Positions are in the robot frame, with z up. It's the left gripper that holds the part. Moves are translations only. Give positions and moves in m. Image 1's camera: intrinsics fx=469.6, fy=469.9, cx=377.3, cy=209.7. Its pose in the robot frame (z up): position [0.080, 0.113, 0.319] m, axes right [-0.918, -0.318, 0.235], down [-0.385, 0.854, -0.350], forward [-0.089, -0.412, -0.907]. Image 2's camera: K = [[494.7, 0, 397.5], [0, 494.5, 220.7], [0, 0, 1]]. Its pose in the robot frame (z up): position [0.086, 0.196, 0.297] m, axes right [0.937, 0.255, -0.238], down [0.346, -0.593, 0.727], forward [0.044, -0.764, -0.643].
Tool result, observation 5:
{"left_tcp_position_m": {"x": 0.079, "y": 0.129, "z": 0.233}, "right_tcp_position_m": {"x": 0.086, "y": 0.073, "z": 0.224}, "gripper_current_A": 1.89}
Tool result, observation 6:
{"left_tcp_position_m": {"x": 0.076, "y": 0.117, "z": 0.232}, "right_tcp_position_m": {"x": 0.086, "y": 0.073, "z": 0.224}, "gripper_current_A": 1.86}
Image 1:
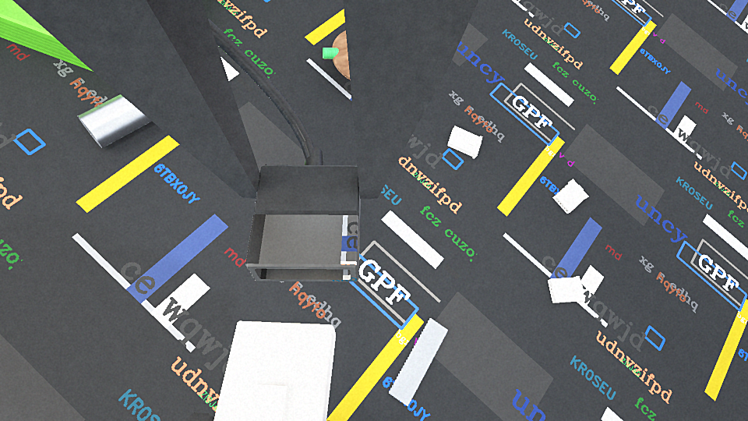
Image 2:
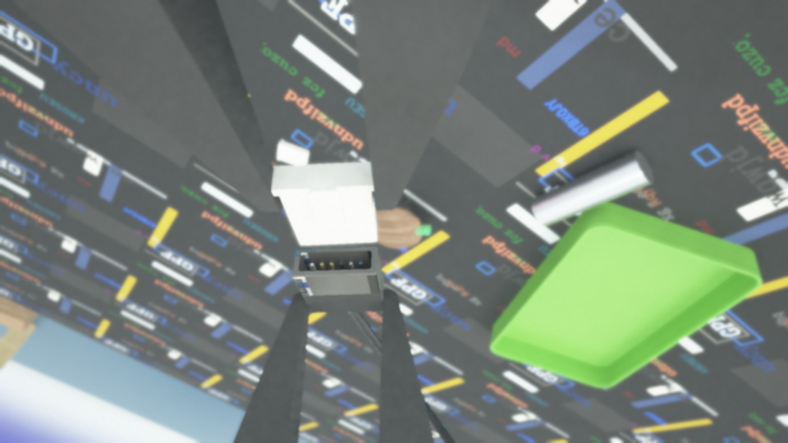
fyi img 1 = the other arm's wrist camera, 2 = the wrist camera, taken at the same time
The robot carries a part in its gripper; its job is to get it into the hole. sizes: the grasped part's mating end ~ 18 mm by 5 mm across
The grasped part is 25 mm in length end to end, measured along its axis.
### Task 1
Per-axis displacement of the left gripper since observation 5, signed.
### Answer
{"x": -0.003, "y": -0.012, "z": -0.001}
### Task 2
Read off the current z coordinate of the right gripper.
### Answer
0.224 m
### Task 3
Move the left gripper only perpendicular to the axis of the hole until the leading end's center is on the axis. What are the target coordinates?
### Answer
{"x": 0.074, "y": 0.116, "z": 0.234}
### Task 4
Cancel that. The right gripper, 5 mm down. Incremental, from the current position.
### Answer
{"x": 0.000, "y": 0.000, "z": -0.005}
